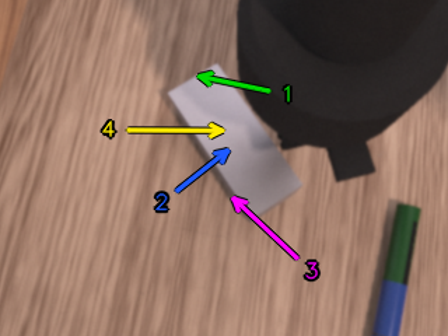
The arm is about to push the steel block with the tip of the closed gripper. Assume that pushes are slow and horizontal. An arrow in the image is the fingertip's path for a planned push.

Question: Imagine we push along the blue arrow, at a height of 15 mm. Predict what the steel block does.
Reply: It slides along with almost no turn.
